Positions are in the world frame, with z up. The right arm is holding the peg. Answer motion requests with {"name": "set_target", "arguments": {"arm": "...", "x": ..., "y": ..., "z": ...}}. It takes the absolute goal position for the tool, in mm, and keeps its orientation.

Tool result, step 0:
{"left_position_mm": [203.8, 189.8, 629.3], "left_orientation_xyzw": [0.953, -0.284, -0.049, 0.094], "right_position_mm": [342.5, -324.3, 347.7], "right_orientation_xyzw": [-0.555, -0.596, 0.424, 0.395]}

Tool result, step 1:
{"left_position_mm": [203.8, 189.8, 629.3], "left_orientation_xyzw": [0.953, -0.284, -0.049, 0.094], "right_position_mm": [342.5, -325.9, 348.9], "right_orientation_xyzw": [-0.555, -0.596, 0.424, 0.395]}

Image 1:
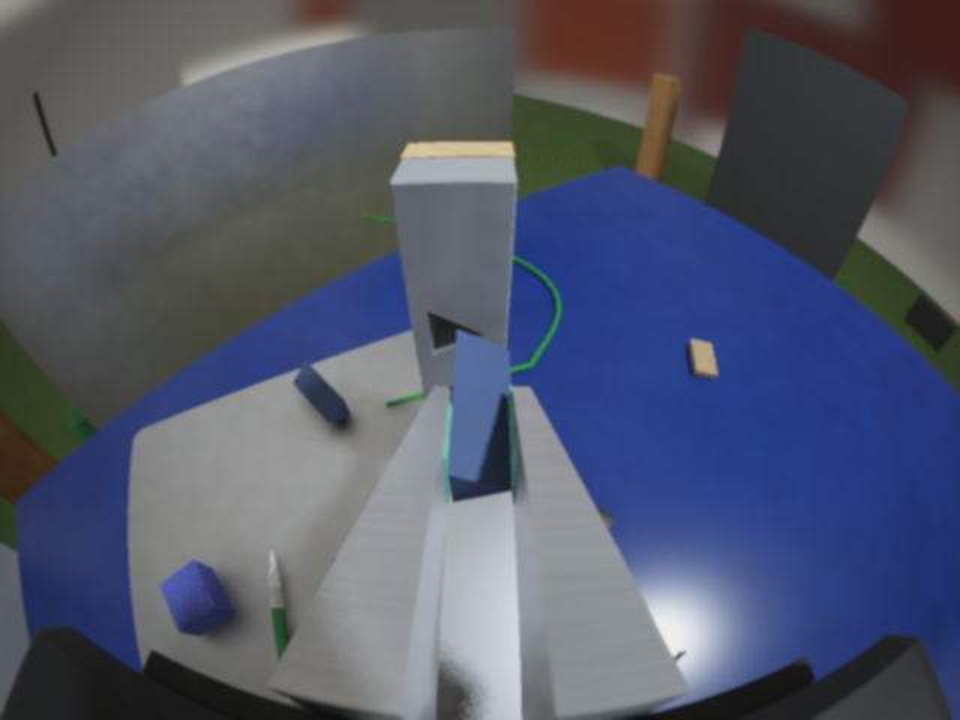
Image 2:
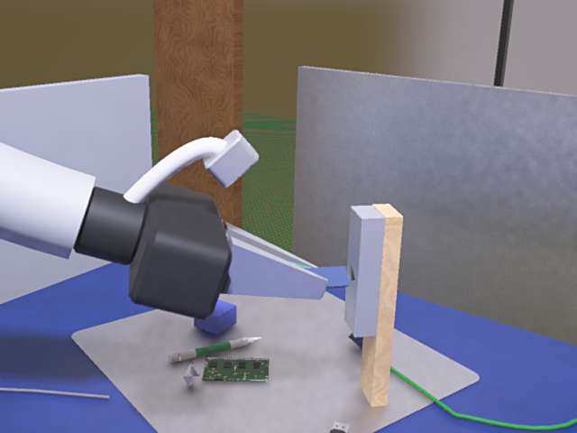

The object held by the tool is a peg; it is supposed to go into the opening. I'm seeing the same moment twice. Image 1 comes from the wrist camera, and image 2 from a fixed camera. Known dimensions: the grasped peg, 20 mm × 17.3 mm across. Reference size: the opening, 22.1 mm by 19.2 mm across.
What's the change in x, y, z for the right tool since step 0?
[0.0, -1.6, 1.2]
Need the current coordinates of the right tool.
[342.5, -325.9, 348.9]
